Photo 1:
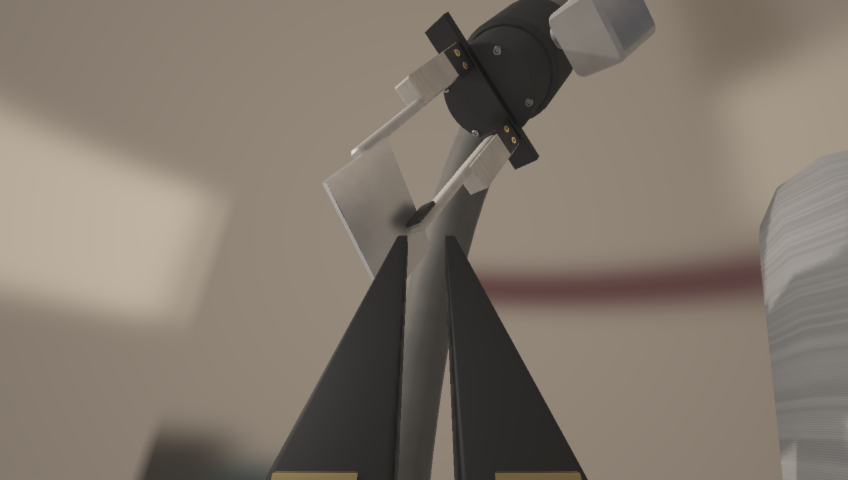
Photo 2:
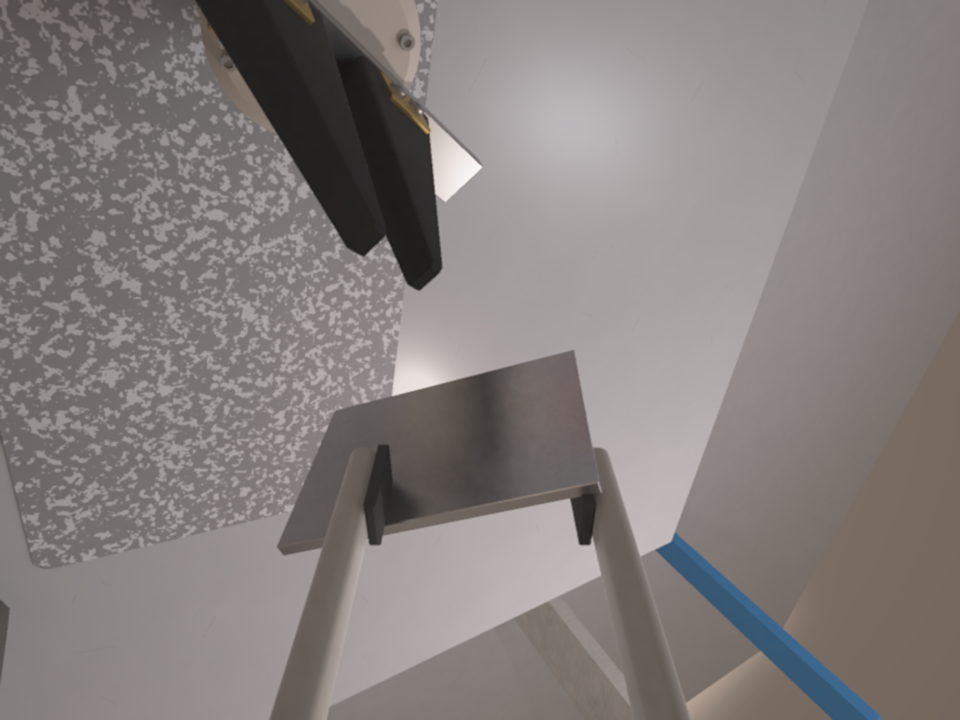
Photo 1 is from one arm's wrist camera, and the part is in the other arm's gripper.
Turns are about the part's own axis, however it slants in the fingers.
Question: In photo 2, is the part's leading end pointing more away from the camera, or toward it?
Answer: Away

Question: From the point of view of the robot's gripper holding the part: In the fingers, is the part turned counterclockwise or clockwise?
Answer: Counterclockwise

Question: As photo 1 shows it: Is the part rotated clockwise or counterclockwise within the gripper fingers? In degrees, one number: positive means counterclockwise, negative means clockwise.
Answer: -19
